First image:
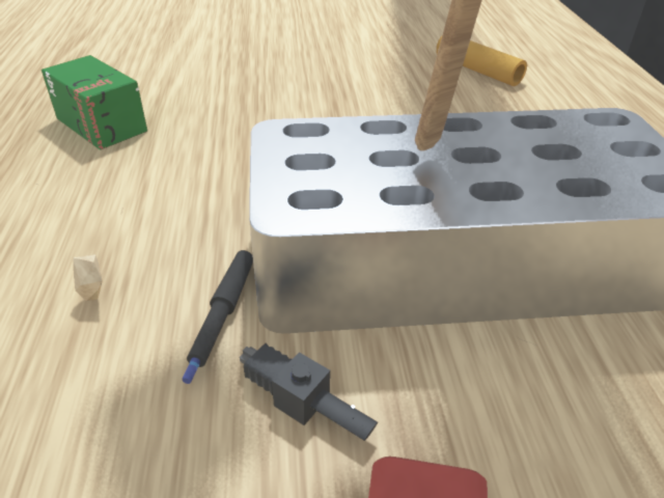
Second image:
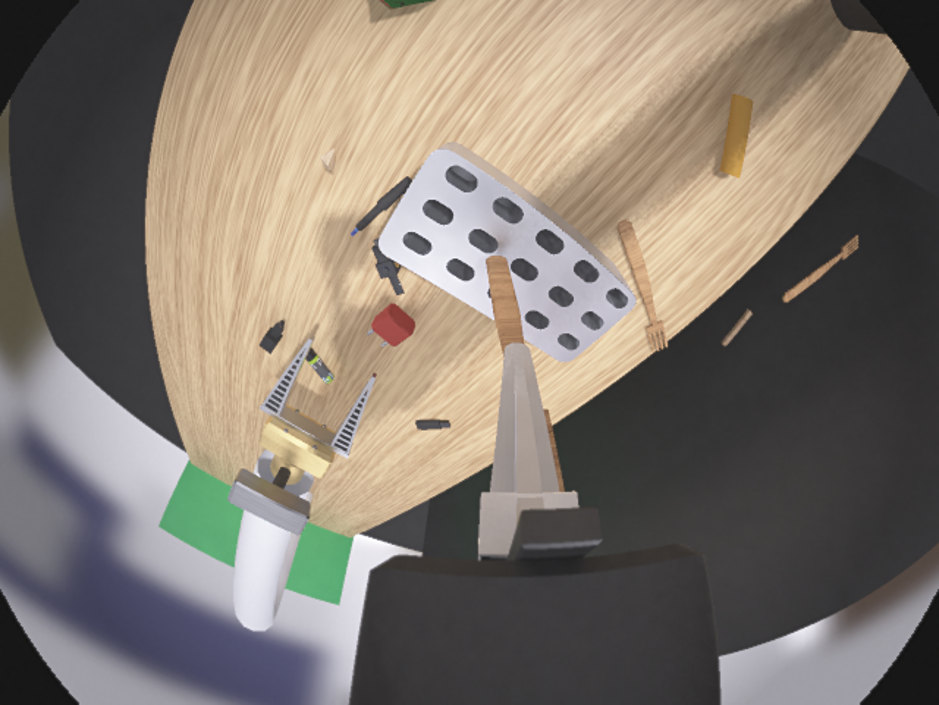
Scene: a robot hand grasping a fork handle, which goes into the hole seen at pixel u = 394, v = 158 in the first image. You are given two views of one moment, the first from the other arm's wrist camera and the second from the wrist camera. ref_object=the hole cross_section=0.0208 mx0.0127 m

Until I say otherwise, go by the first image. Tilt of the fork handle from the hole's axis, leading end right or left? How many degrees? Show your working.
Leading end at [425, 147]
50 mm back along its center line: [461, 21]
If it were straight, that would be at [443, 20]
The difference has a component of 18.1 px right
At about 2.94 px/mm, that's 18.1 / 2.94 = 6.2 mm
Its back end leans asin(6.2 / 50) = 7° that way, so its leading end points left
So: Left, 7°

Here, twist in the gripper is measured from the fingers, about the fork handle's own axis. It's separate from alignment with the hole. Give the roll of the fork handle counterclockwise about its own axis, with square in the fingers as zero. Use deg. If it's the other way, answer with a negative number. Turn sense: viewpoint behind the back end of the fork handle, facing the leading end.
0

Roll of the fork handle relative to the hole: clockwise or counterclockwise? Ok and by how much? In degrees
Counterclockwise, 37°

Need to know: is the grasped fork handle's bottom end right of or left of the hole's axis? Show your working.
Leading end at [425, 147], hole at [394, 158]
Gap along the axis ≈ 6.0 mm
Pushed straight in, it lands at [423, 160]
Its miss has a component of 29.4 px right
Scale that way ≈ 2.46 px/mm
Offset = 29.4 / 2.46 = 12.0 mm
So: Right
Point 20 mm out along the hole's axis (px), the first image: [398, 113]
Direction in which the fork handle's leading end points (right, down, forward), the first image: [-0.13, 0.76, 0.64]
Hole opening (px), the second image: [483, 241]
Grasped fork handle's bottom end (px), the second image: [495, 257]
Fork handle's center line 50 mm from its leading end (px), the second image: [505, 304]
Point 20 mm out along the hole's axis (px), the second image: [482, 254]
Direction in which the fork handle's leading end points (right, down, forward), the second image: [-0.04, -0.72, 0.69]
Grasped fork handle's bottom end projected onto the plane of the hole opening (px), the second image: [495, 253]

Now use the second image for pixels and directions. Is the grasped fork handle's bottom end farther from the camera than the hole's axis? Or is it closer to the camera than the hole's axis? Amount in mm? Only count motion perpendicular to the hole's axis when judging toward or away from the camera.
Farther, 8.6 mm

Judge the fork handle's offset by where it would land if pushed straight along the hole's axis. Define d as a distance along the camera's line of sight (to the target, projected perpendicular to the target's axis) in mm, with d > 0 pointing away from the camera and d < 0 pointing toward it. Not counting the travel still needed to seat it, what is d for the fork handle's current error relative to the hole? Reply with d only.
8.6
